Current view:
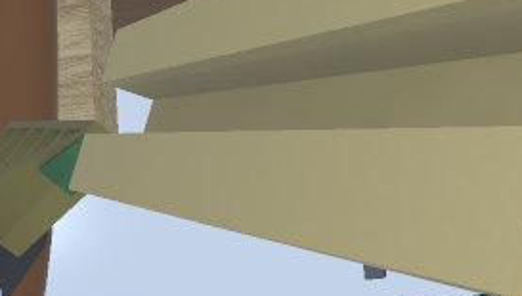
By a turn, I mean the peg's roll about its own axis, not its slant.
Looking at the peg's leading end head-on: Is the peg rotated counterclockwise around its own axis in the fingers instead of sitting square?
Yes

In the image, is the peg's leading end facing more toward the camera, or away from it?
Away
